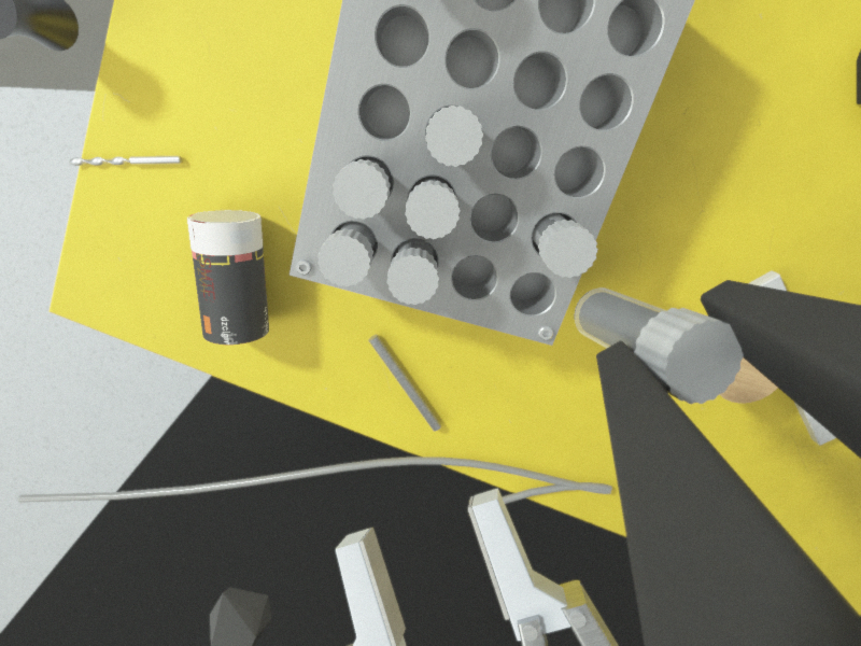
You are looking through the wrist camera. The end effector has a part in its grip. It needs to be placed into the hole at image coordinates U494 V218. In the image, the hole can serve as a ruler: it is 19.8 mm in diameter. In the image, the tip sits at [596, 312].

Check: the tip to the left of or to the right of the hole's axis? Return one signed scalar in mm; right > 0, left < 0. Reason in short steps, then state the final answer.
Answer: Tip at [596, 312], hole at [494, 218]
Gap along the axis ≈ 68.7 mm
Pushed straight in, it lands at [550, 255]
Its miss has a component of 58.0 px right
Scale that way ≈ 2.34 px/mm
Offset = 58.0 / 2.34 = 24.8 mm
=> 24.8
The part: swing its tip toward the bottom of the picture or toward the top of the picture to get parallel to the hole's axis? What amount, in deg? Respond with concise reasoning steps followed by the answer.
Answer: Tip at [596, 312]
30 mm back along its center line: [656, 340]
If it were straight, that would be at [630, 354]
The difference has a component of 12.6 px toward the top of the picture
At about 3.55 px/mm, that's 12.6 / 3.55 = 3.5 mm
Its rear end leans asin(3.5 / 30) = 7° that way, so its tip points toward the bottom of the picture
=> Up, 7°
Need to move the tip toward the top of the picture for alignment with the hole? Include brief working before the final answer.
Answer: Tip at [596, 312], hole at [494, 218]
Gap along the axis ≈ 68.7 mm
Pushed straight in, it lands at [550, 255]
Its miss has a component of 36.8 px toward the bottom of the picture
Scale that way ≈ 2.31 px/mm
Offset = 36.8 / 2.31 = 15.9 mm
=> Yes
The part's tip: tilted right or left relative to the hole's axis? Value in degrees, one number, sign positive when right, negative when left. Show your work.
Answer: Tip at [596, 312]
30 mm back along its center line: [656, 340]
If it were straight, that would be at [630, 354]
The difference has a component of 25.1 px right
At about 3.86 px/mm, that's 25.1 / 3.86 = 6.5 mm
Its rear end leans asin(6.5 / 30) = 13° that way, so its tip points left
=> -13
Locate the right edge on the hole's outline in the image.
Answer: [518, 218]
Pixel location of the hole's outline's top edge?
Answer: [495, 194]
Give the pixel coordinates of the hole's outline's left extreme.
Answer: [471, 218]
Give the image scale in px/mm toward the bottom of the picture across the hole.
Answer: 2.4
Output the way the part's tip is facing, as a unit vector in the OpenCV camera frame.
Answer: [-0.22, -0.26, 0.94]
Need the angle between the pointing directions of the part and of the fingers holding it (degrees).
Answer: 14°
